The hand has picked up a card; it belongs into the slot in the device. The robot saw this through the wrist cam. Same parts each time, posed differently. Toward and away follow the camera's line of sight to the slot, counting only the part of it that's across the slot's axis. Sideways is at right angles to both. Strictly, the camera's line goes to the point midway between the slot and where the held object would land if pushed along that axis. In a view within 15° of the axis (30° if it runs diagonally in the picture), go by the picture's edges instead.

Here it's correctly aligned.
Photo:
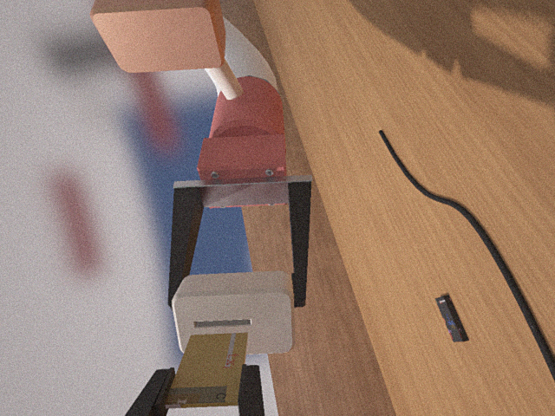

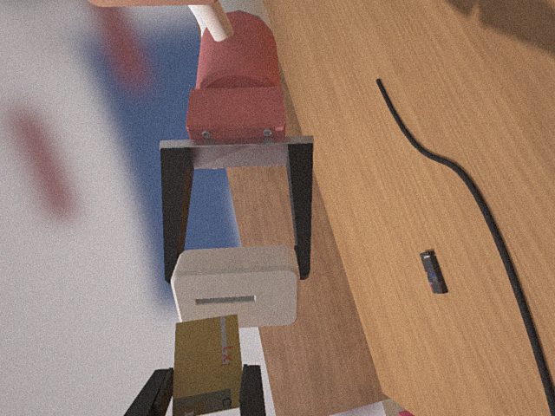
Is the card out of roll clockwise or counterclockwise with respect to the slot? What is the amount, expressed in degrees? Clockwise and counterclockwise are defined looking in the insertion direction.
clockwise, 2 deg
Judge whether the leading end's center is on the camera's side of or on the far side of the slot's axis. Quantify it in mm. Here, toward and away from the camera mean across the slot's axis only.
far side, 2 mm
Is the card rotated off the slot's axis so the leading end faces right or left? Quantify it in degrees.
left, 11 deg
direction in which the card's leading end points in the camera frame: [-0.18, -0.75, 0.64]
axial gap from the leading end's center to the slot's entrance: 9 mm

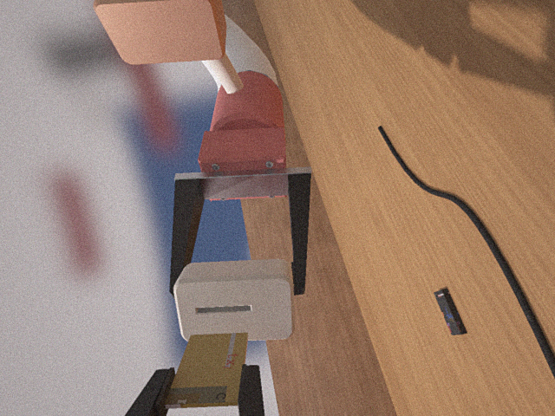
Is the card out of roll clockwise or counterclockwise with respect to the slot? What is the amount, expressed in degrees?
0 deg
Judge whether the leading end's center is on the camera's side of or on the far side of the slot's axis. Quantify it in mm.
far side, 4 mm
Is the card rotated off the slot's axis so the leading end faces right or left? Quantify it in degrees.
0 deg
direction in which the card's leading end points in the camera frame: [-0.01, -0.30, 0.95]
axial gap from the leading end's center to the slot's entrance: 11 mm

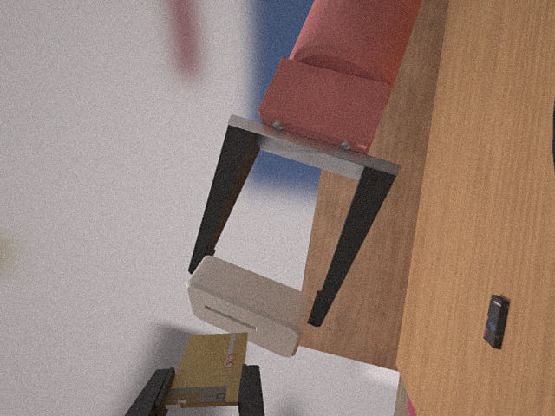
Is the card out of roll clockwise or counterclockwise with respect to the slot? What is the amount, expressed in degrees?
counterclockwise, 14 deg
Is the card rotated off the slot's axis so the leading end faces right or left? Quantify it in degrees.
left, 10 deg
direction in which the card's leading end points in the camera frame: [-0.01, -0.30, 0.95]
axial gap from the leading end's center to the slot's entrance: 8 mm

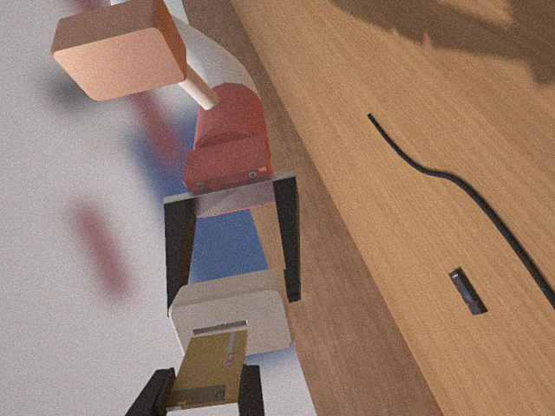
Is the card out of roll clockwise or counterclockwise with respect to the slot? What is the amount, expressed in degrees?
clockwise, 3 deg
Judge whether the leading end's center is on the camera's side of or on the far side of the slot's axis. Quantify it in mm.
camera's side, 4 mm
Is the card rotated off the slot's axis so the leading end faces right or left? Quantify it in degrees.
0 deg
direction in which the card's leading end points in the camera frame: [-0.01, -0.30, 0.95]
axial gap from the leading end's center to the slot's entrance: 10 mm

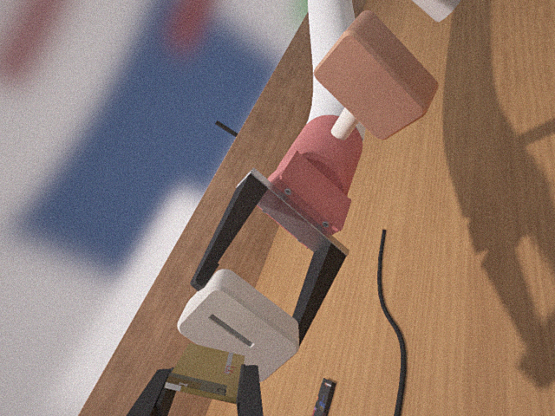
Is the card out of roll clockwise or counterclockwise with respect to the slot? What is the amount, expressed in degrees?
counterclockwise, 27 deg
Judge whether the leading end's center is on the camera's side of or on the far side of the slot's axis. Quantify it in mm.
camera's side, 1 mm
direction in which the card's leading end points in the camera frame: [-0.05, 0.05, 1.00]
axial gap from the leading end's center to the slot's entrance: 14 mm

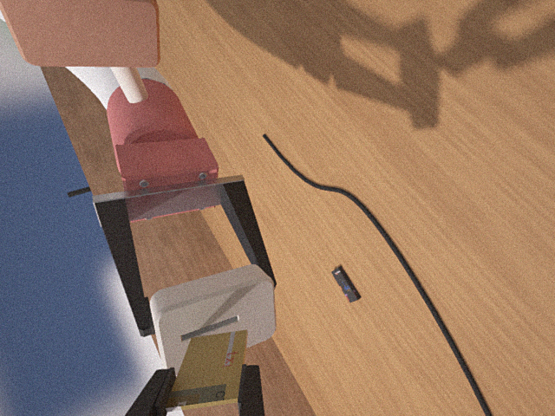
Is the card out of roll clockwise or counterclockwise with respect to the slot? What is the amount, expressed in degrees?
counterclockwise, 7 deg
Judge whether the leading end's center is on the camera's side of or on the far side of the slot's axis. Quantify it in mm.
far side, 1 mm
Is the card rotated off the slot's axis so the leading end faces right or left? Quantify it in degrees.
right, 27 deg
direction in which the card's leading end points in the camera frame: [-0.01, -0.30, 0.95]
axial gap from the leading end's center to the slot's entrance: 6 mm

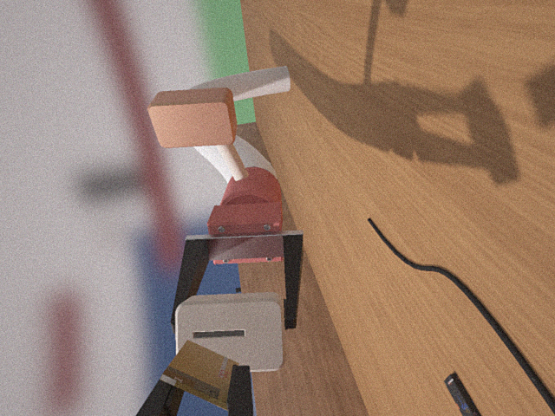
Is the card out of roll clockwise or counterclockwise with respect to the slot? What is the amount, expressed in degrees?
clockwise, 27 deg
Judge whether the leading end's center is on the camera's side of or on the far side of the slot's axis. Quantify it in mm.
far side, 1 mm
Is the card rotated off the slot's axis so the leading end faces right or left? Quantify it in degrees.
left, 3 deg
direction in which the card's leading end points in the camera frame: [-0.04, 0.09, 1.00]
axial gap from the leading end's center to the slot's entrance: 19 mm
